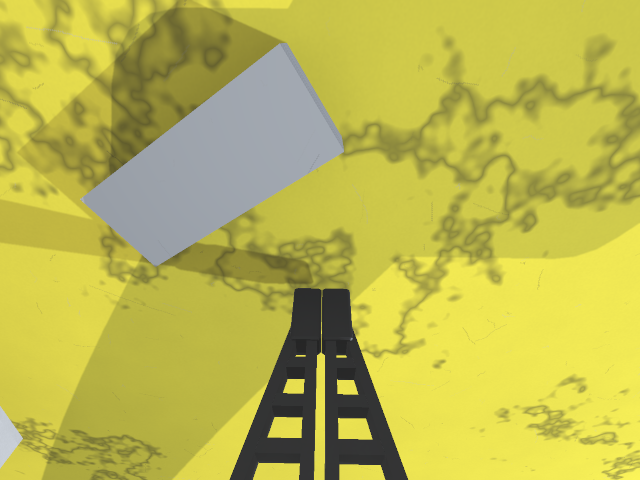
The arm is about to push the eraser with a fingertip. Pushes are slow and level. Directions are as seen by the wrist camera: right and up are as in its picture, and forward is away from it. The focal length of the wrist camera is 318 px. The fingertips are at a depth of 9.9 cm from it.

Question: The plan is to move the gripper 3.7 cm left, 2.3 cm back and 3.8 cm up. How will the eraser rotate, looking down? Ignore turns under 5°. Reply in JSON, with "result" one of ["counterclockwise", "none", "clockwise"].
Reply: {"result": "clockwise"}

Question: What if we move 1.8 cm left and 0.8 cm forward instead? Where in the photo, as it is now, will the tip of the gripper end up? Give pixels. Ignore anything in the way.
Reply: (268, 292)

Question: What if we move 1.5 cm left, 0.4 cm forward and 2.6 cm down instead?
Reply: (276, 374)

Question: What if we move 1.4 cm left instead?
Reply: (278, 296)
